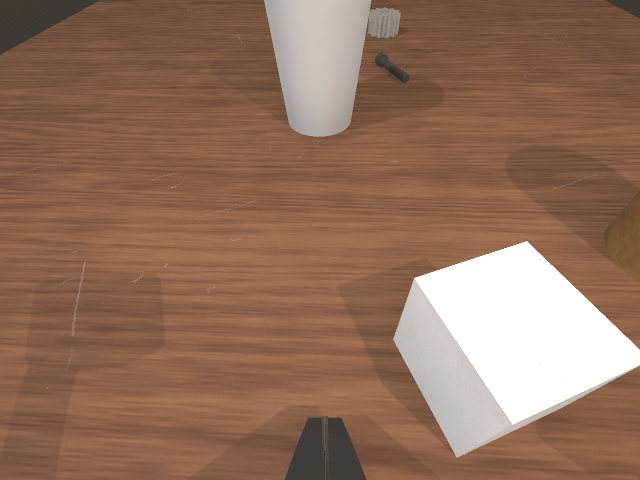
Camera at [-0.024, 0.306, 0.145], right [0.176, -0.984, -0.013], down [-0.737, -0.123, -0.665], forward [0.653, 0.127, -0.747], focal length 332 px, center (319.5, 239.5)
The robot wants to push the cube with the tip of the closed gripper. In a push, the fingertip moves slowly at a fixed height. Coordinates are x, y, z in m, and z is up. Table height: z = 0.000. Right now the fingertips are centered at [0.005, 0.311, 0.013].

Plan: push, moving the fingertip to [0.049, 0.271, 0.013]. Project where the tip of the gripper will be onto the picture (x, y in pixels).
[433, 330]

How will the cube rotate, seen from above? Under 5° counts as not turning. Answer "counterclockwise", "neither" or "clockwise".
clockwise
